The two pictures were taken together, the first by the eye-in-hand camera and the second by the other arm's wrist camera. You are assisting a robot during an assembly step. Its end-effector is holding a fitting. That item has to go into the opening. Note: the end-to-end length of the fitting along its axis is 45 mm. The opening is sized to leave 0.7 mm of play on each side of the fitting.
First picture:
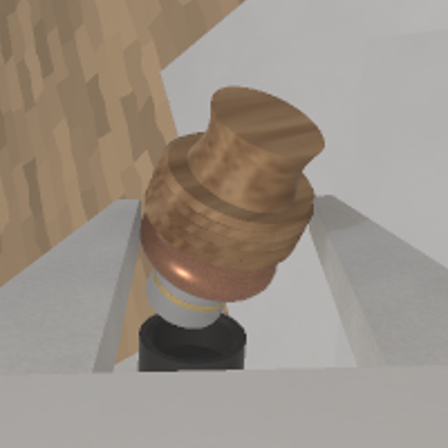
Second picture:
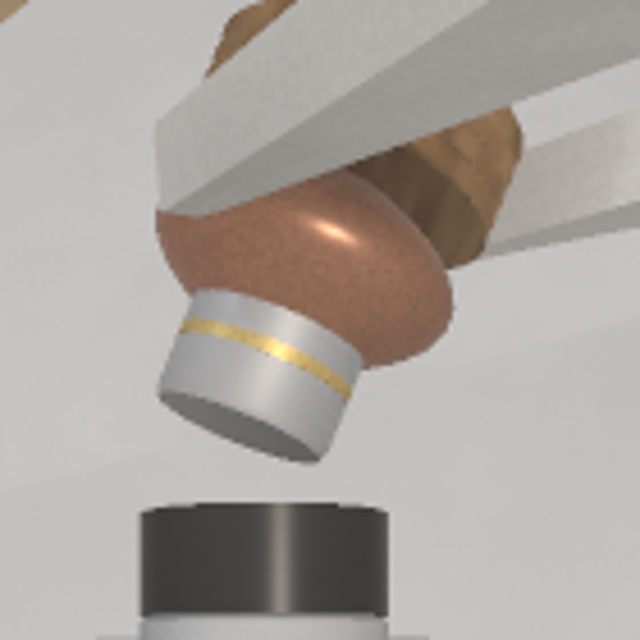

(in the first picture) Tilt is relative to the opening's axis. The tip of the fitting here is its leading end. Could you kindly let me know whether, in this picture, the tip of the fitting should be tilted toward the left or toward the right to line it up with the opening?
The tip should be tilted toward the right.
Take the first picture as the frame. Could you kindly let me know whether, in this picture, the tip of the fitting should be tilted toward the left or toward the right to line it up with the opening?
The tip should be tilted toward the right.
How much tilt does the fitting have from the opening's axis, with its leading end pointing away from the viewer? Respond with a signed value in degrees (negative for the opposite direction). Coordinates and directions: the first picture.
+14
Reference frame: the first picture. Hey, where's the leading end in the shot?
(182, 300)
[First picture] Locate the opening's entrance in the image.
(192, 333)
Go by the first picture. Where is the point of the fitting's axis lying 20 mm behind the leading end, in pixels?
(217, 227)
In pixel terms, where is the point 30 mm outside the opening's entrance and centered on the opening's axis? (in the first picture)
(200, 199)
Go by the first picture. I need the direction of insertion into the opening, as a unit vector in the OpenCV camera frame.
[-0.07, 0.93, 0.36]
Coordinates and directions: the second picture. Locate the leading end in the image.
(238, 428)
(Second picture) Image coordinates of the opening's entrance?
(263, 514)
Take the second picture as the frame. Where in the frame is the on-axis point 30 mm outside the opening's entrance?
(263, 179)
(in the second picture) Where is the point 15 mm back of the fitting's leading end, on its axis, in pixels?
(301, 273)
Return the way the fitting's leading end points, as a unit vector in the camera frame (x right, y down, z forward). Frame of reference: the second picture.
[-0.37, 0.93, -0.02]
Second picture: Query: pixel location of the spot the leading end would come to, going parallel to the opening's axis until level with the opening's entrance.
(238, 513)
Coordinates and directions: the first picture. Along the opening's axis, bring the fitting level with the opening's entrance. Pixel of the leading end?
(180, 331)
